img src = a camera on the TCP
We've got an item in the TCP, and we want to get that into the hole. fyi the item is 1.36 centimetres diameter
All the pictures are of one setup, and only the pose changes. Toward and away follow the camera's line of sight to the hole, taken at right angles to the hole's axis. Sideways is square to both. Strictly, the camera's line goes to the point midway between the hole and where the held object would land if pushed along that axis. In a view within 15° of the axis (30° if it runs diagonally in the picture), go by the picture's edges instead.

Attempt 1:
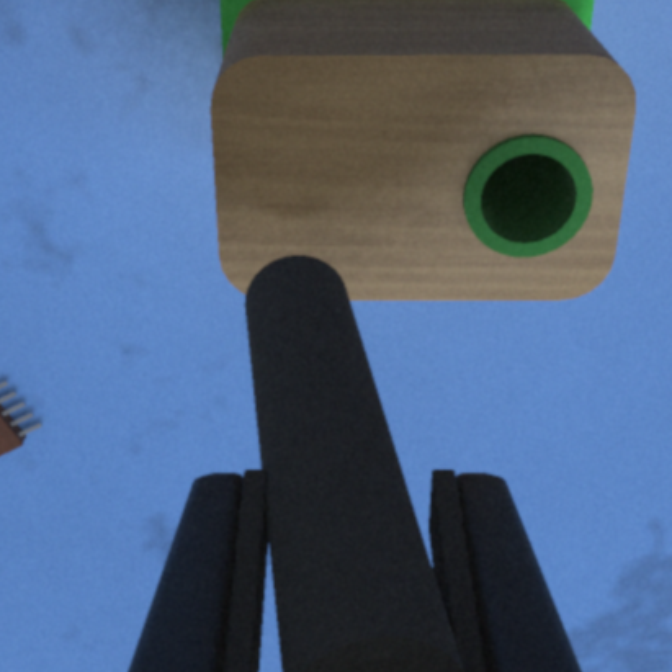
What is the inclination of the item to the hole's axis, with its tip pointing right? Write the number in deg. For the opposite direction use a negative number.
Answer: -7

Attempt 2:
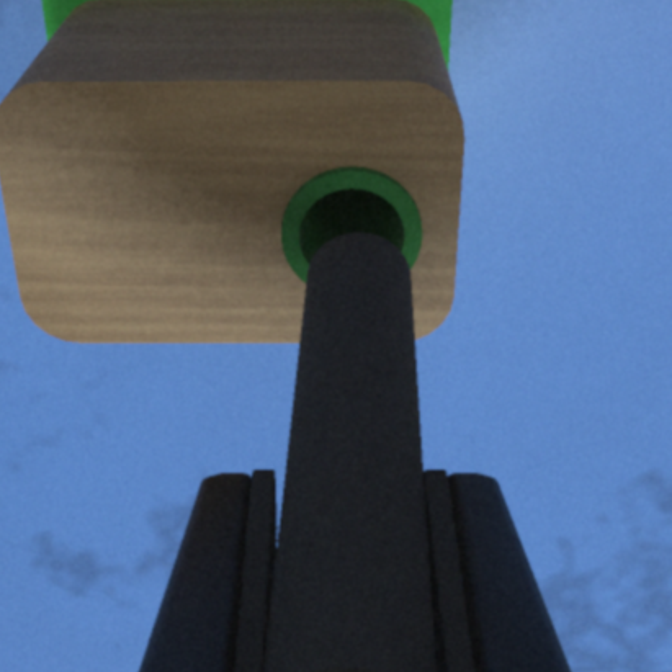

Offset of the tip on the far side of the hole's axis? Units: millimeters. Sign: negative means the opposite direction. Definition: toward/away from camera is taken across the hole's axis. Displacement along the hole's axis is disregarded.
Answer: 1.4

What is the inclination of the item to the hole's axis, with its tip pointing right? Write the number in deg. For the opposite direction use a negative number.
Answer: 2

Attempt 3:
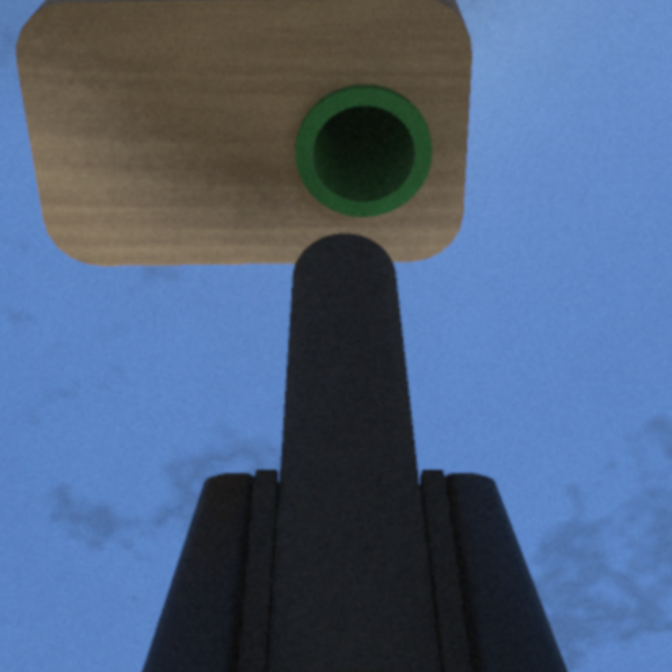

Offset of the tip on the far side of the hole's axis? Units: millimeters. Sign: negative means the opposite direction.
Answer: 9.0

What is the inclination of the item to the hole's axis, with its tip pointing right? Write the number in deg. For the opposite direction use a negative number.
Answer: 0

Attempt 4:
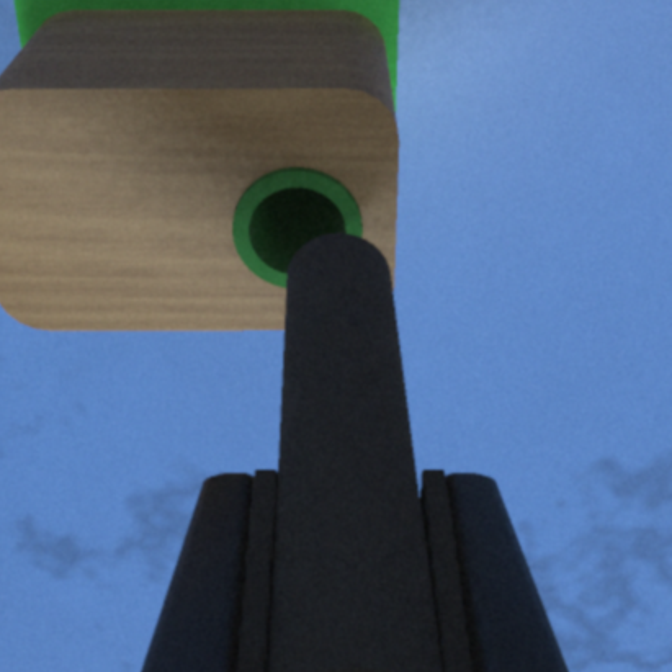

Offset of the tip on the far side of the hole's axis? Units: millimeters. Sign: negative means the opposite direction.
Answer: -3.7

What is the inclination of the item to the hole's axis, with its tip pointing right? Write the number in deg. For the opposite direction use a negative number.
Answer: -1

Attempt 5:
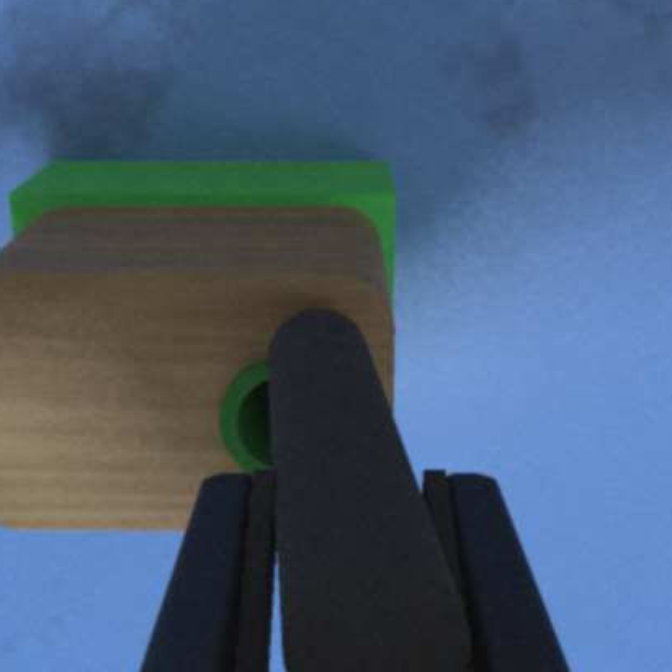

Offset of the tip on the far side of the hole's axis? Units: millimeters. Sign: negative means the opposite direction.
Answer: -11.3

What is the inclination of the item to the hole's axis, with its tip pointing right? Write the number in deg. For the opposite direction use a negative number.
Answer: -4

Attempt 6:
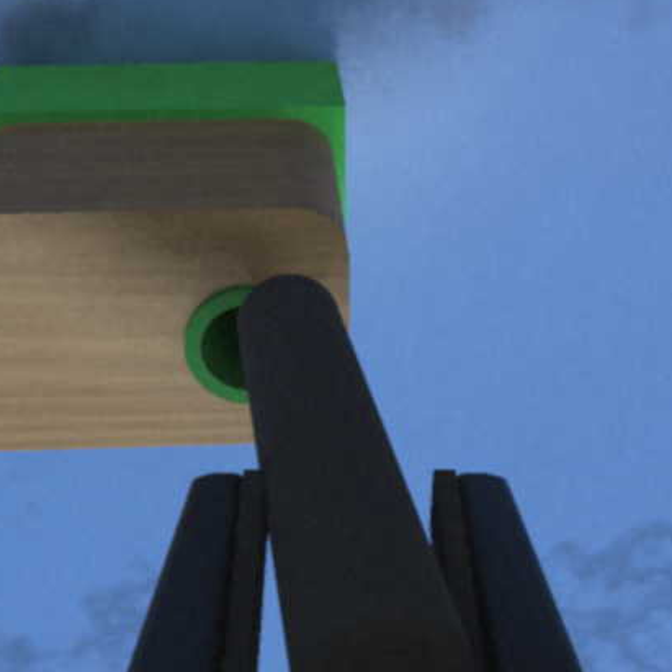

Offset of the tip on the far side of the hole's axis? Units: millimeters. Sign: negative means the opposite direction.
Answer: -11.2

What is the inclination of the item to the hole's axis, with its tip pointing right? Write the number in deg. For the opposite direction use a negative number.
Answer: -5

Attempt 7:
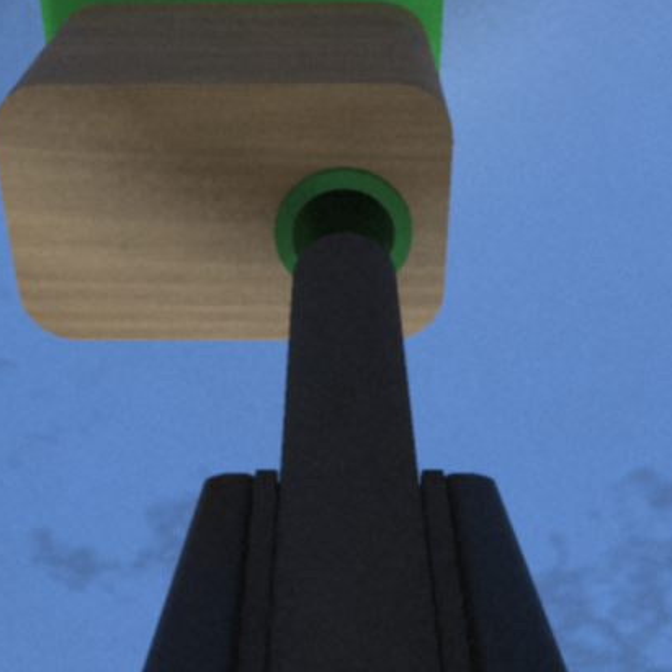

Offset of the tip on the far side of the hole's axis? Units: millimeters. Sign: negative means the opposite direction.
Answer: 0.0

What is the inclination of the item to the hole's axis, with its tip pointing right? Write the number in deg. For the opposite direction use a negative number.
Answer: 0

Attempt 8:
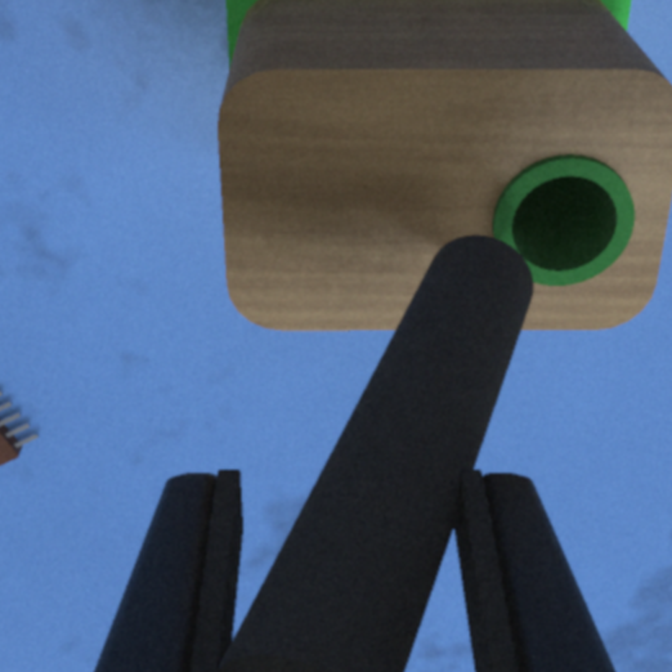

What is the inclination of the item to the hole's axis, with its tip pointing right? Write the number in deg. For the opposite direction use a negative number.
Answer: 17
